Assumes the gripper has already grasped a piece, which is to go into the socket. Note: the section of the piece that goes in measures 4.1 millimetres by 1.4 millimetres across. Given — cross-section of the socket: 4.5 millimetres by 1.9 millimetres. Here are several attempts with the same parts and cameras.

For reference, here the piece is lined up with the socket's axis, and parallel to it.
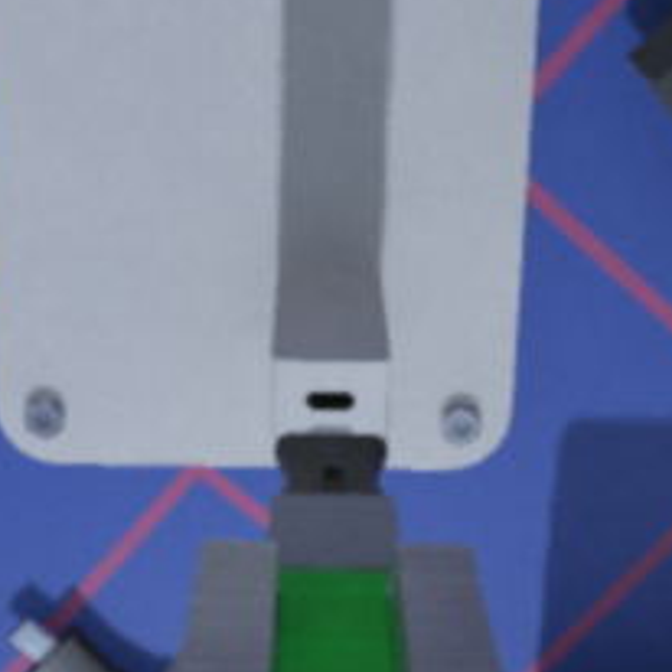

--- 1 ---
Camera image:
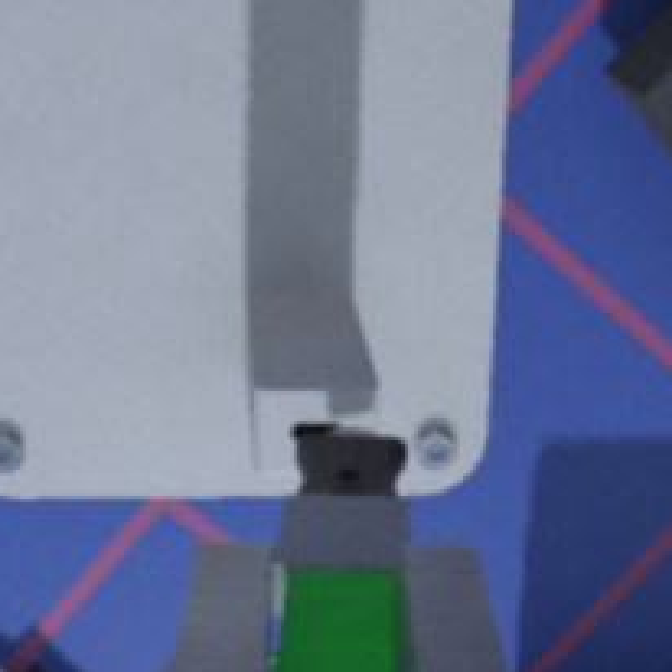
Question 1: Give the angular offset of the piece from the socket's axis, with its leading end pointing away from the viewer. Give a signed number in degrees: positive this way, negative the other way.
1
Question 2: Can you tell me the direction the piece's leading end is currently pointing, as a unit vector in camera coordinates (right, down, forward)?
[0.03, -0.41, 0.91]

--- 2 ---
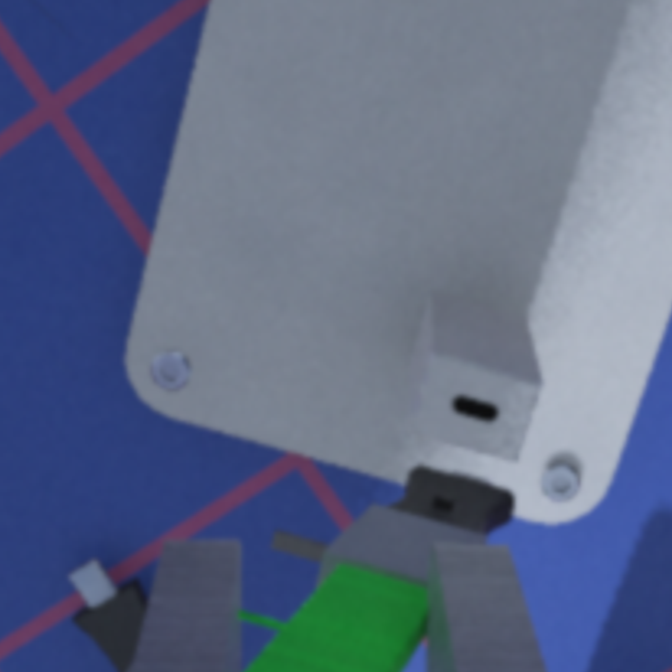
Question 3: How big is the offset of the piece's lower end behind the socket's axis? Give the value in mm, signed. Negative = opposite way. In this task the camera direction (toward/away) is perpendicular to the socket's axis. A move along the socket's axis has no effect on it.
3
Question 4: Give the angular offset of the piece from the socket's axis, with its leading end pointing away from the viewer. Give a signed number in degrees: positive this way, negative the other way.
4
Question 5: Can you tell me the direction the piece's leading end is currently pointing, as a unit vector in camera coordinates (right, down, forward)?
[0.25, -0.30, 0.92]

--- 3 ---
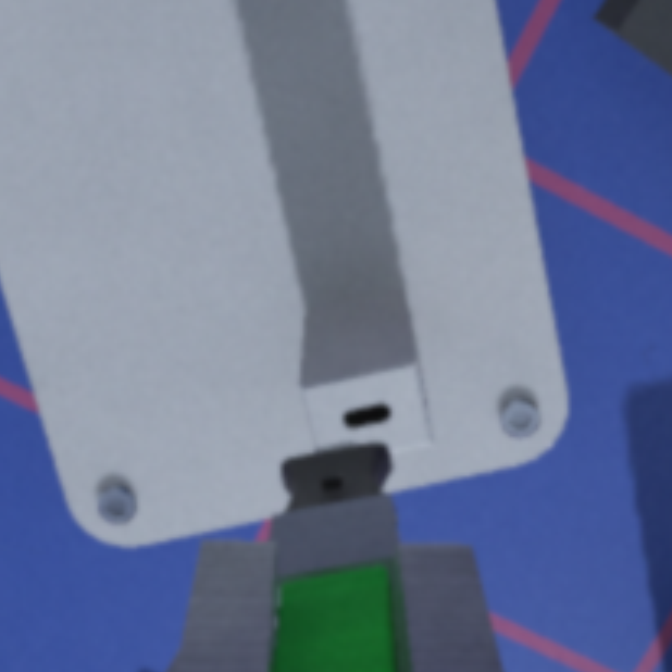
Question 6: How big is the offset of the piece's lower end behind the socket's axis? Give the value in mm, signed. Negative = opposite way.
1
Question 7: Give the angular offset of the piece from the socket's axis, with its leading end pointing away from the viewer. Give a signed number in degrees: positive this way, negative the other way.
0
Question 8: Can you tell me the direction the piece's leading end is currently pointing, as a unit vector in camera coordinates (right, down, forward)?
[0.00, -0.38, 0.93]

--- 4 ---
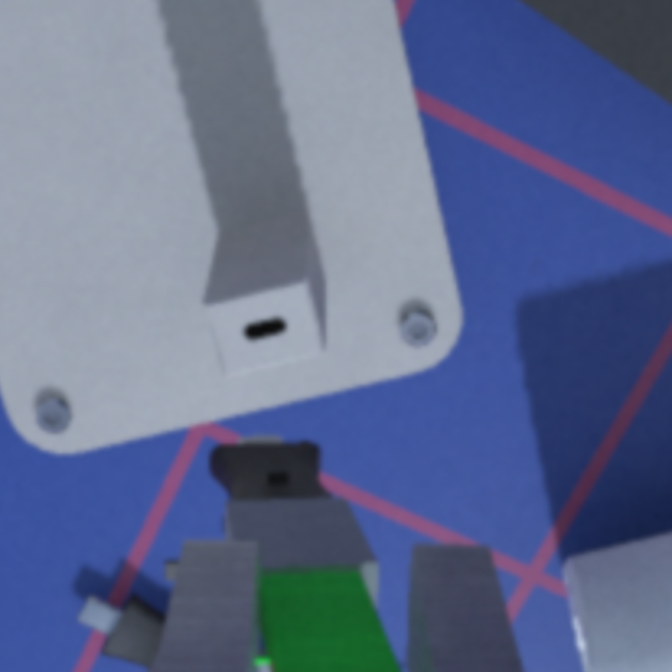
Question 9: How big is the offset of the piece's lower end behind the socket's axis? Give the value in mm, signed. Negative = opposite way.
1
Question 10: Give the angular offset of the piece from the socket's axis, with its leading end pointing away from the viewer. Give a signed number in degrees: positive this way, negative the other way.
2
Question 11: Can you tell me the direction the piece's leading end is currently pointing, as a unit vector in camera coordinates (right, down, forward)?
[-0.15, -0.39, 0.91]

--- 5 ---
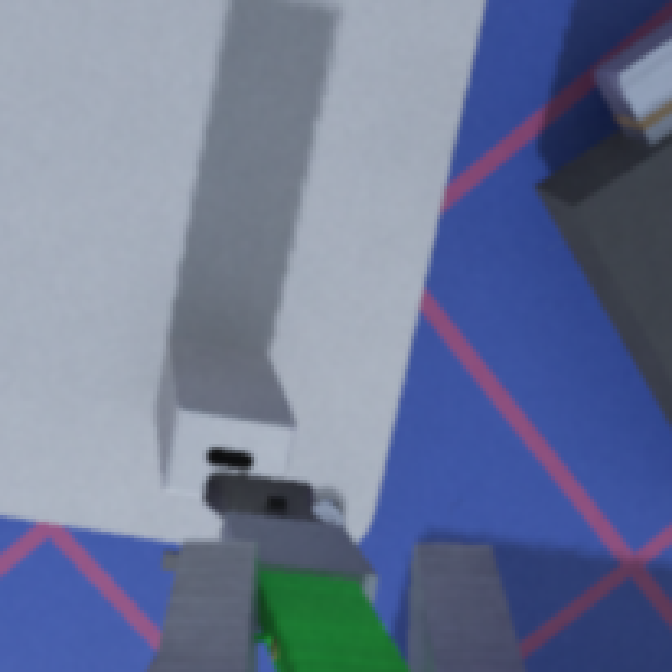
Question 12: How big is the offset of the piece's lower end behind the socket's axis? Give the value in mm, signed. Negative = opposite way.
1
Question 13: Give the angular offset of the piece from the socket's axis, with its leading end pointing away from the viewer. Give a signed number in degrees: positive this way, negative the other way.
1
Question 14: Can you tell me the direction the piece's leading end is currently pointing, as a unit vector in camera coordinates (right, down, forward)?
[-0.16, -0.30, 0.94]

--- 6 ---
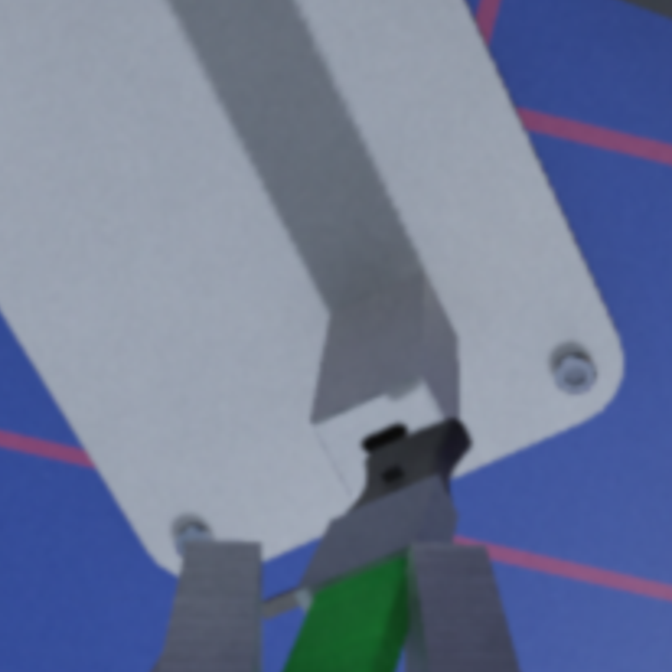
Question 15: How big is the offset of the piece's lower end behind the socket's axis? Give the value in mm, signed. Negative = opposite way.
-2
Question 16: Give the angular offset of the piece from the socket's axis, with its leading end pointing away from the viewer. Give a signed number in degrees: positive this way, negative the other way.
2
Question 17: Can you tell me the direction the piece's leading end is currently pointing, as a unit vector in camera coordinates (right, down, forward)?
[0.17, -0.42, 0.89]

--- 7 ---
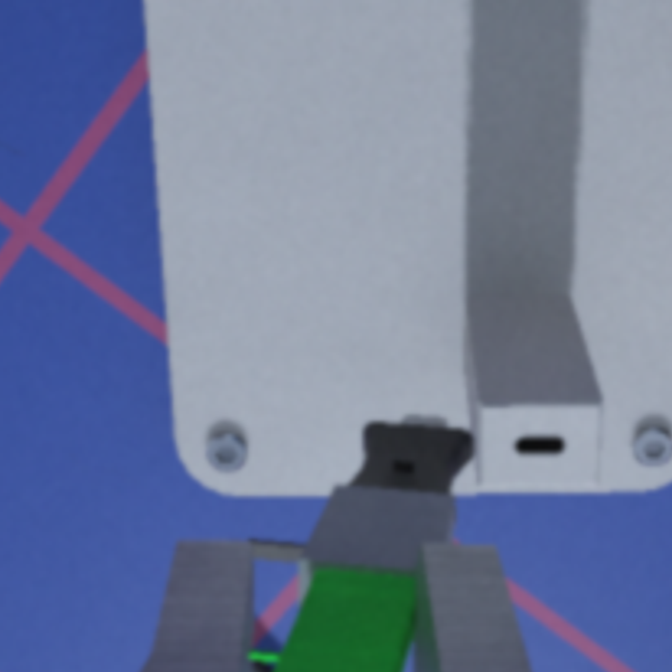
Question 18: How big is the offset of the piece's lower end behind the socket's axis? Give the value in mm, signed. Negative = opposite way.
-5
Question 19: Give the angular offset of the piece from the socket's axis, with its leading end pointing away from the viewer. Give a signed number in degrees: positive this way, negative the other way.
2
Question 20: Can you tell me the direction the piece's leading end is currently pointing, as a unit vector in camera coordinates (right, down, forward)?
[0.17, -0.44, 0.88]
